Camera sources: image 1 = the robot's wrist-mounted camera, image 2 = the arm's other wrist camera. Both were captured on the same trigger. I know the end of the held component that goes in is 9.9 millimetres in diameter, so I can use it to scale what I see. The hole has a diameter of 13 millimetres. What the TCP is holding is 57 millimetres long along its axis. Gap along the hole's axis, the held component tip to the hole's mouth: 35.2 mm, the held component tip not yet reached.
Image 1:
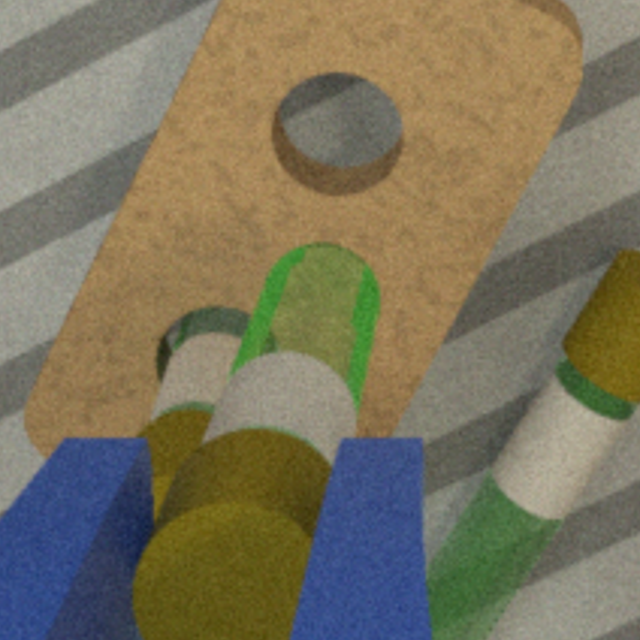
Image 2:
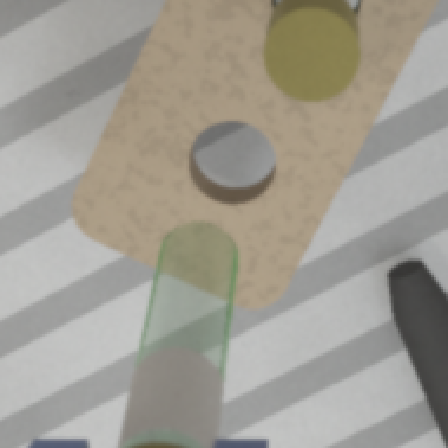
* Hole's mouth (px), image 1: (337, 134)
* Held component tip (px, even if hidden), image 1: (322, 297)
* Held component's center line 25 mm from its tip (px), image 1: (290, 403)
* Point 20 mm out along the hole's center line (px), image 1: (319, 218)
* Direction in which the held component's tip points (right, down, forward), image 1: [0.00, -0.14, 0.99]
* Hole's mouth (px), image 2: (232, 163)
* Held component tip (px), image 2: (199, 252)
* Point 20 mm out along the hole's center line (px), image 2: (222, 212)
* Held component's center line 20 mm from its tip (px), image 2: (184, 343)
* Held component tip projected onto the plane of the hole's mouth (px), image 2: (221, 160)
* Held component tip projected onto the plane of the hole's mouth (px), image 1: (353, 138)
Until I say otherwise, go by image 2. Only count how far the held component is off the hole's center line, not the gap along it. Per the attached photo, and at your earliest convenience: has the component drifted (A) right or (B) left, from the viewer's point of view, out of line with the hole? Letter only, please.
B
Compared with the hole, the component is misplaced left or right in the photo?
Left
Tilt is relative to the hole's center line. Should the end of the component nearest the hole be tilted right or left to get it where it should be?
right
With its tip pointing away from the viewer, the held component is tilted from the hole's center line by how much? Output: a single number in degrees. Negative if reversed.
-7.8
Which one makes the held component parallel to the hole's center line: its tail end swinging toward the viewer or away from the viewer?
Toward
